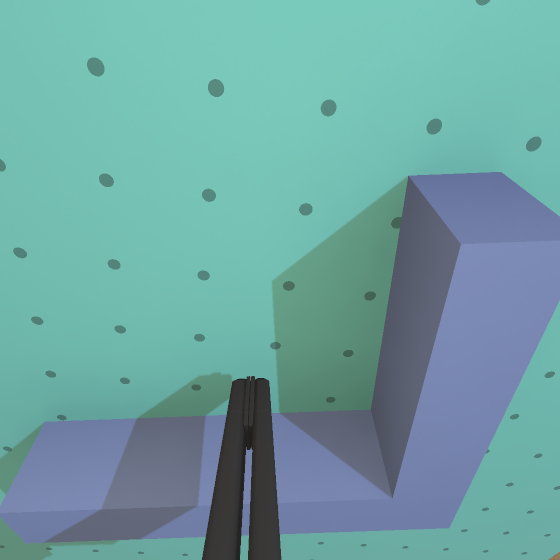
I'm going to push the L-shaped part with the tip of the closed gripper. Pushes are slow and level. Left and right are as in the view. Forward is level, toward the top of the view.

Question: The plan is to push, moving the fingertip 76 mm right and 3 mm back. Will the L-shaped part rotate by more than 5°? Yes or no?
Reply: Yes

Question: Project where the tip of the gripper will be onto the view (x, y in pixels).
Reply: (479, 391)

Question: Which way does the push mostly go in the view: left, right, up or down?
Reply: right

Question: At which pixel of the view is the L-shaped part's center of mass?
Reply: (302, 434)

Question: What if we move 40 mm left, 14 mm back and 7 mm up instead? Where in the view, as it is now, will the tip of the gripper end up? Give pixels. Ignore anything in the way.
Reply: (131, 436)

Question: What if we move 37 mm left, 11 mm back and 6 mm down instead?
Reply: (150, 396)
